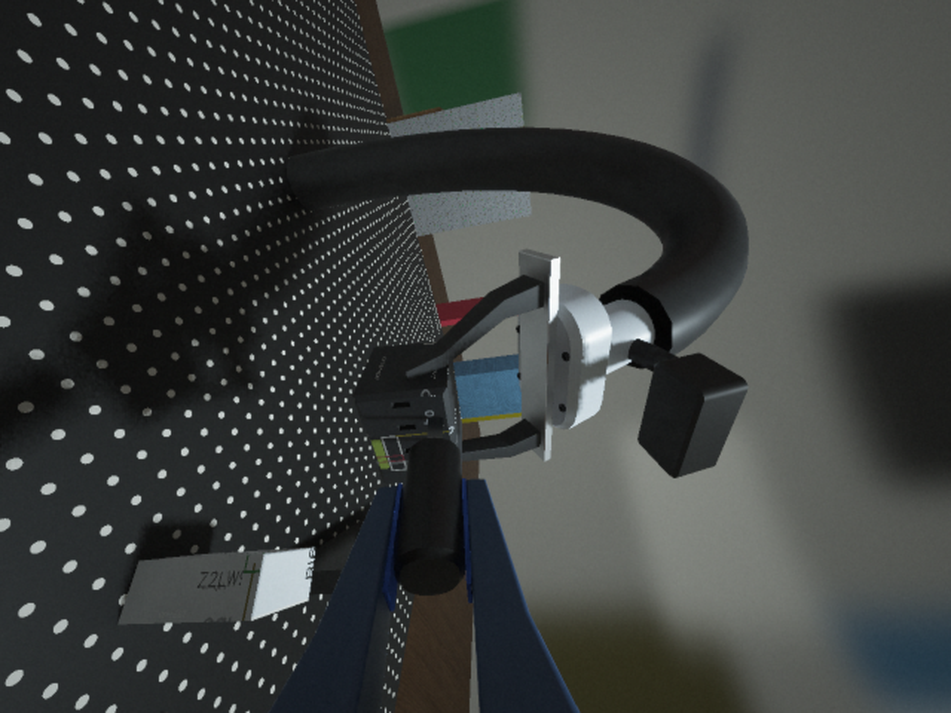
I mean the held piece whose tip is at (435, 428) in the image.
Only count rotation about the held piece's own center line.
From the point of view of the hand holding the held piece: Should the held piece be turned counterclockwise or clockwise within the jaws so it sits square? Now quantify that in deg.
5° counterclockwise
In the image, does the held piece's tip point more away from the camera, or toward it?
Away
